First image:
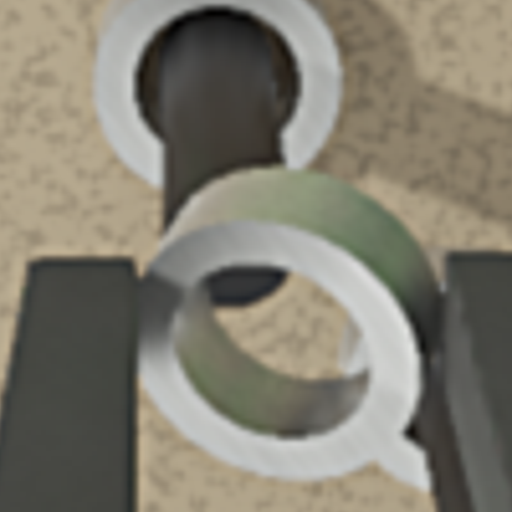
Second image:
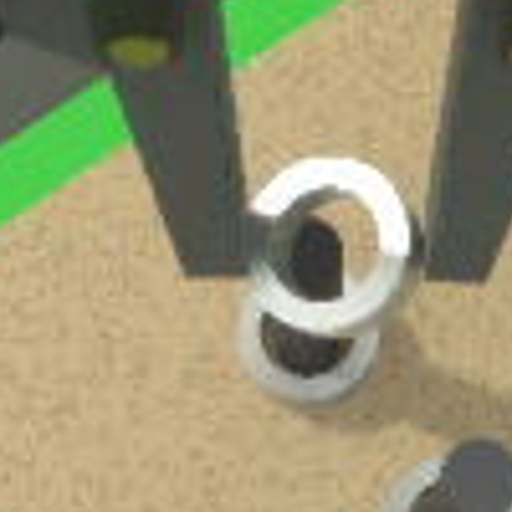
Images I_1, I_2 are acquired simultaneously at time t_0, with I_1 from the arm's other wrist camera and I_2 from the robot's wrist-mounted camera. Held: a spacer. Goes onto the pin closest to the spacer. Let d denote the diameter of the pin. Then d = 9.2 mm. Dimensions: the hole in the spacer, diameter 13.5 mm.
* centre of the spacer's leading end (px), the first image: x=302, y=293
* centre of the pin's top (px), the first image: x=230, y=248
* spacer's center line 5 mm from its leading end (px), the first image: x=280, y=333
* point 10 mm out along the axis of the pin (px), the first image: x=234, y=310
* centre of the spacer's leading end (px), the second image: x=344, y=255
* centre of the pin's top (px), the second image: x=304, y=251
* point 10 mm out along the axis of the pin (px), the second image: x=303, y=221
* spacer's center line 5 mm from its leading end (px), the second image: x=330, y=247
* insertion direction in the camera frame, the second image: [0.04, 0.34, 0.94]
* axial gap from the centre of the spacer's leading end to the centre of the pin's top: 3.6 mm
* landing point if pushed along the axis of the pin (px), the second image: x=344, y=265
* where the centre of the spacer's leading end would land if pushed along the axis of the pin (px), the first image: x=299, y=271
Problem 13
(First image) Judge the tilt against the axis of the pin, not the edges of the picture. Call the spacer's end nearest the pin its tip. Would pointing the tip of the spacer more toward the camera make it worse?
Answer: Yes
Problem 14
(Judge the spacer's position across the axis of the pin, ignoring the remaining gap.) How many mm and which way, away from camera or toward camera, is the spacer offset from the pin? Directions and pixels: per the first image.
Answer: 2.2 mm away from the camera.
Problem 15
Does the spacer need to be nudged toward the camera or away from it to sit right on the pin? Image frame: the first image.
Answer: Toward it
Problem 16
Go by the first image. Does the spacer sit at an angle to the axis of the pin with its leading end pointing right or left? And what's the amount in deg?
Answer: 20 deg right
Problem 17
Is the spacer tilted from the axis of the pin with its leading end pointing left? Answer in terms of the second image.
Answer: no
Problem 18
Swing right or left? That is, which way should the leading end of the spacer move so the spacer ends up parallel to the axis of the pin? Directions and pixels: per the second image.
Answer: left
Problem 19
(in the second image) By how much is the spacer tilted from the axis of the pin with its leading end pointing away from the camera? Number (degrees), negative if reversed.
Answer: 8
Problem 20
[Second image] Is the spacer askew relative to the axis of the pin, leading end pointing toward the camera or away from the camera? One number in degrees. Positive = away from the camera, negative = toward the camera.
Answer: 8
